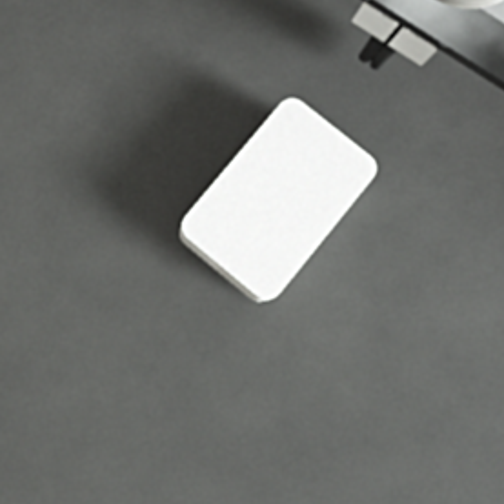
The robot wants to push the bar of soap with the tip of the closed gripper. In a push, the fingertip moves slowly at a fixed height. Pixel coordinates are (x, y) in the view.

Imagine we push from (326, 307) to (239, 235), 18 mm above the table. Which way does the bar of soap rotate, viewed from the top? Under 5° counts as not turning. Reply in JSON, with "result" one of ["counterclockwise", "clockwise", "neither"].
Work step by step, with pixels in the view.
In the view, it goes mostly left.
The center of mass is at (275, 201). Projected to the push's height, it's at (278, 198).
The push's line passes below the center of mass.
Pushing left, below the center of mass, turns it clockwise.
Answer: {"result": "clockwise"}
